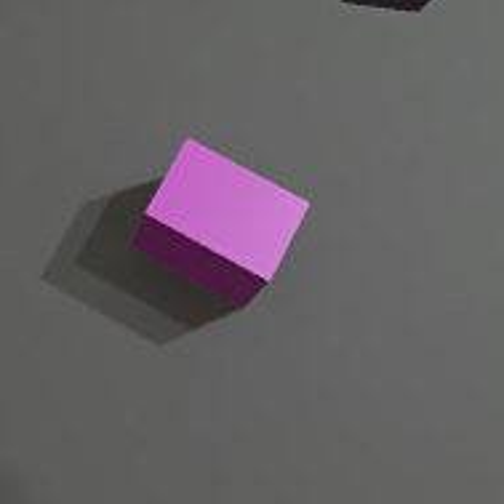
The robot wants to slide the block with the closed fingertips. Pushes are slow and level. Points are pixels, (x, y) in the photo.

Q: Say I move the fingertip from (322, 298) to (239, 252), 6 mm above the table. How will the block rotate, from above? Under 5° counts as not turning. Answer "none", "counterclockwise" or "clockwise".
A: none

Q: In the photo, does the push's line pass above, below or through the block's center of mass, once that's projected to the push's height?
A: Through it

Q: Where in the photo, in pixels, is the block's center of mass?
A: (216, 224)

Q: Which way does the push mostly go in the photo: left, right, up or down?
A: left
